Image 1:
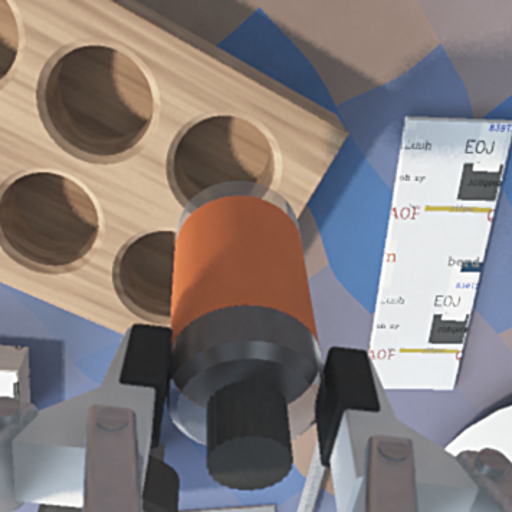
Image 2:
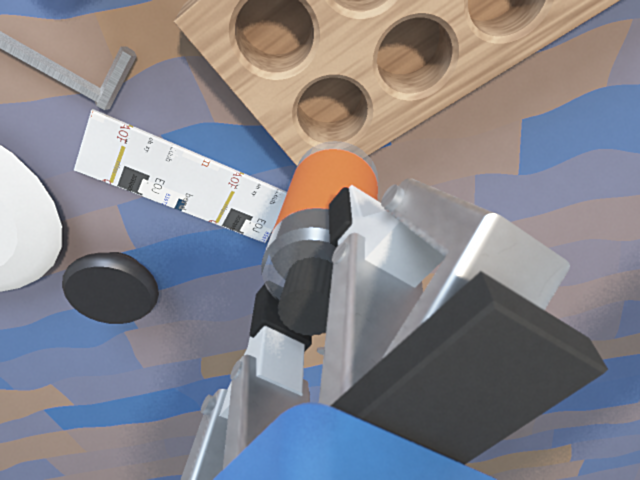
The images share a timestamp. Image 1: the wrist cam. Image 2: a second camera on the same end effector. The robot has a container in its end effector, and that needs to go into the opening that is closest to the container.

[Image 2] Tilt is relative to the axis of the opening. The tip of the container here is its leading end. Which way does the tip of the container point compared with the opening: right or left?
Right
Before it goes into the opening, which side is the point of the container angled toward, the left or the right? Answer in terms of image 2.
It's angled toward the right.
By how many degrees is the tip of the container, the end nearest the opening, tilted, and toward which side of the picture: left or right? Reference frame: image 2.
9° to the right
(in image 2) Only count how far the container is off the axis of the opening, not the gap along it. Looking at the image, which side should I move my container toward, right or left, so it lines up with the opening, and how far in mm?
Right, 2.1 mm
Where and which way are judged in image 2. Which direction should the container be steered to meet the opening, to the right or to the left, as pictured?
It should be steered to the right.
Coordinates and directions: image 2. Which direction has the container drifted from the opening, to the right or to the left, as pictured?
It has drifted to the left.
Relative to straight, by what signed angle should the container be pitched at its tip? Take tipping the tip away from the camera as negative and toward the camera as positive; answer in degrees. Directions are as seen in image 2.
+7°
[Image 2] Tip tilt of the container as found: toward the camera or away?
As found, the tip is tilted 7° away from the camera.
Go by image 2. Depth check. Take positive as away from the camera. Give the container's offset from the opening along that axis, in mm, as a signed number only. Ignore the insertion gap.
+1.2
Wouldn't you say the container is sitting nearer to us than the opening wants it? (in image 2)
No
